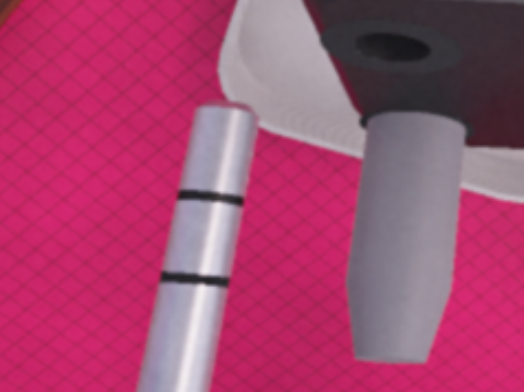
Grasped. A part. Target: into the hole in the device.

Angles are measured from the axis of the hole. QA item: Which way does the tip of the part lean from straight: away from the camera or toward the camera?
The tip leans 6° toward the camera.
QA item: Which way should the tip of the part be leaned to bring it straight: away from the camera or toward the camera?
The tip should be leaned 6° away from the camera.
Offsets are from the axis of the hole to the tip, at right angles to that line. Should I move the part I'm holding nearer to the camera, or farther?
I should move it nearer.
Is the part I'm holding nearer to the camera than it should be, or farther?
It's farther than it should be.
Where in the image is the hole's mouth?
[392, 47]
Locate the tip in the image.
[229, 104]
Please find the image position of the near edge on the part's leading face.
[228, 100]
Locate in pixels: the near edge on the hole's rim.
[397, 33]
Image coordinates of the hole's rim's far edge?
[387, 60]
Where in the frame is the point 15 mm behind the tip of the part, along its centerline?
[199, 258]
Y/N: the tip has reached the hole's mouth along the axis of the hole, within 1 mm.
yes
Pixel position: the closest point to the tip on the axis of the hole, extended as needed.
[390, 57]
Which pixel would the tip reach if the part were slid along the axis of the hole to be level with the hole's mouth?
[231, 96]
